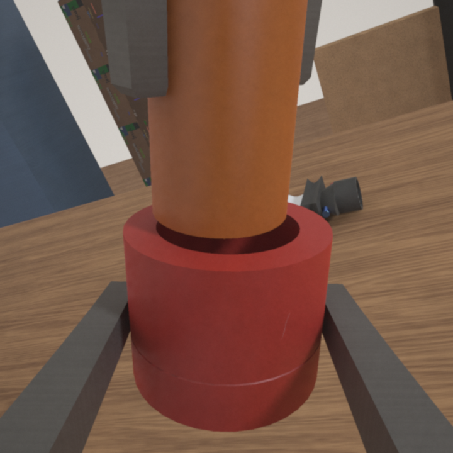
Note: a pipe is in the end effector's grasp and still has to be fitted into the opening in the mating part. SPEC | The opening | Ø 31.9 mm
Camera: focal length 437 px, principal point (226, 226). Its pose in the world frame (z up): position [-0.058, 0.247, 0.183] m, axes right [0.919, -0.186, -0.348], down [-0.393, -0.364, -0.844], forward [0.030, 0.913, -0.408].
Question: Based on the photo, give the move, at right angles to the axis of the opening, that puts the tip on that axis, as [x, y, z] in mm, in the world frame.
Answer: [1.4, -2.2, -0.5]
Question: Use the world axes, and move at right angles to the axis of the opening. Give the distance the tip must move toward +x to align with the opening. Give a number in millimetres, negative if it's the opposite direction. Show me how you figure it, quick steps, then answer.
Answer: Move to the right ≈ 1.9 mm, along [0.91, -0.19, -0.36]
Move away from the viewer ≈ -1.9 mm, along [0.17, 0.98, -0.07]
x: 1.9 × 0.91 + -1.9 × 0.17 = 1.4 mm
Answer: 1.4
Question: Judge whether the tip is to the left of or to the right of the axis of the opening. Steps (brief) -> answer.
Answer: Tip at (219, 208), opening at (227, 224)
Gap along the axis ≈ 3.0 mm
Pushed straight in, it lands at (219, 221)
Its miss has a component of 8.4 px to the left
Scale that way ≈ 4.44 px/mm
Offset = 8.4 / 4.44 = 1.9 mm
Answer: left
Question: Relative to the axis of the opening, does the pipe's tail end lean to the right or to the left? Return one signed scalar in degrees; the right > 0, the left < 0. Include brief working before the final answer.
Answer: Tip at (219, 208)
30 mm back along its center line: (223, 67)
If it were straight, that would be at (221, 66)
The difference has a component of 2.4 px to the right
At about 5.06 px/mm, that's 2.4 / 5.06 = 0.5 mm
Its tail end leans asin(0.5 / 30) = 1° that way, so its tip points to the left
Answer: 1
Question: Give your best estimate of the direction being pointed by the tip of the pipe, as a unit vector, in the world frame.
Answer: [-0.37, 0.06, -0.93]
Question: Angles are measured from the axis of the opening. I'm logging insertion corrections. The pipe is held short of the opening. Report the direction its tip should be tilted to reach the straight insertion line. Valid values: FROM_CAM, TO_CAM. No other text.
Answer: TO_CAM
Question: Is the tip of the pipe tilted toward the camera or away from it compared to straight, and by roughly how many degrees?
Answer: Away from the camera, 4°
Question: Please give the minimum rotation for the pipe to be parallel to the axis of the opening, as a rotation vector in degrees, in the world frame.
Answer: [-4, 0, 1]
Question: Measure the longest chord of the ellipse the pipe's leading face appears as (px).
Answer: 134 px
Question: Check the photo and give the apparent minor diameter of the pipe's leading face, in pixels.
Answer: 52 px
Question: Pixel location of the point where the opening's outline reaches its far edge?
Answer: (227, 202)
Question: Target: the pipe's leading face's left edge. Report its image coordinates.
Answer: (153, 206)
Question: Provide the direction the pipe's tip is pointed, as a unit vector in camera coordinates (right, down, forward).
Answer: [-0.03, 0.90, 0.43]
